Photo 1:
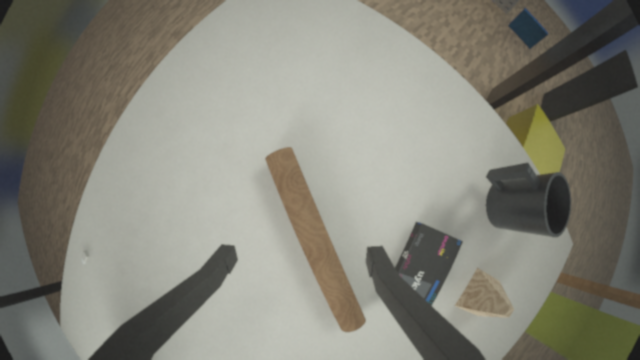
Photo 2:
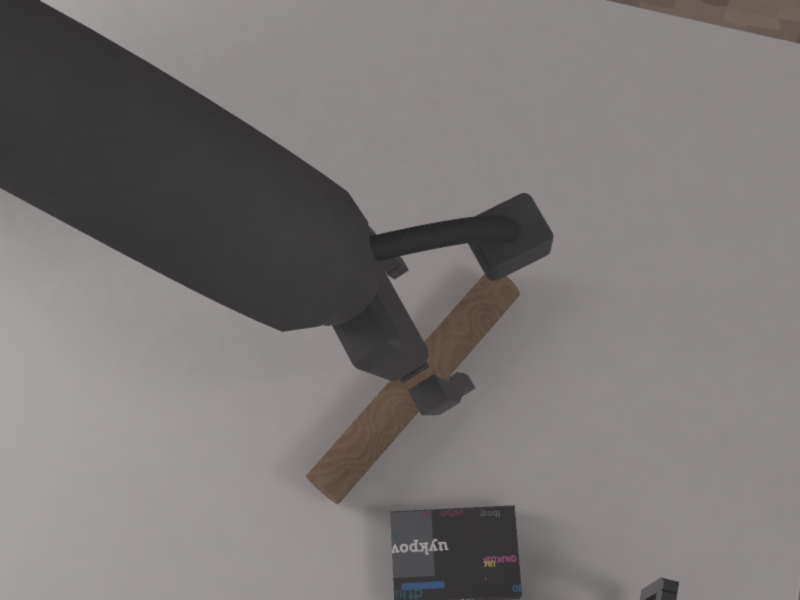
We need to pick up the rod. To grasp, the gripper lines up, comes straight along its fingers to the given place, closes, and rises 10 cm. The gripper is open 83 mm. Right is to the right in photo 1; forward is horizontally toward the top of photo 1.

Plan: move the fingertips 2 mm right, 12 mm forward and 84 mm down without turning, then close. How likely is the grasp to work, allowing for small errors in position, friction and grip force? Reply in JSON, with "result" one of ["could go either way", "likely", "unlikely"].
{"result": "could go either way"}

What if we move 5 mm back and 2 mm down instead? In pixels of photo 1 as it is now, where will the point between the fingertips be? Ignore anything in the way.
[299, 261]

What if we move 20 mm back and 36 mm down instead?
[305, 266]
